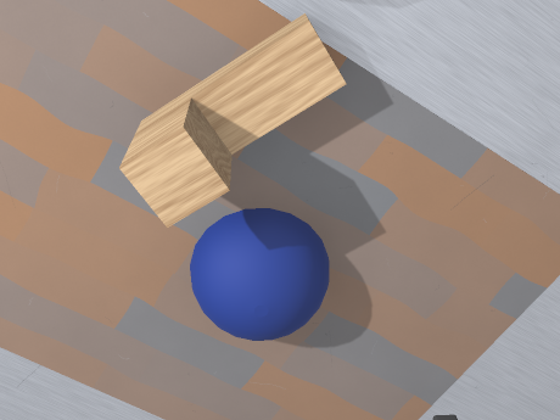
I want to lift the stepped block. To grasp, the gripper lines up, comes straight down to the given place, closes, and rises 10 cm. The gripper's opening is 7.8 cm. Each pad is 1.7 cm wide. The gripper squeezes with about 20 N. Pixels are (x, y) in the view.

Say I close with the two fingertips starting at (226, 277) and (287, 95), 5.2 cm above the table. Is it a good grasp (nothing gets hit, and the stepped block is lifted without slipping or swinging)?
No.
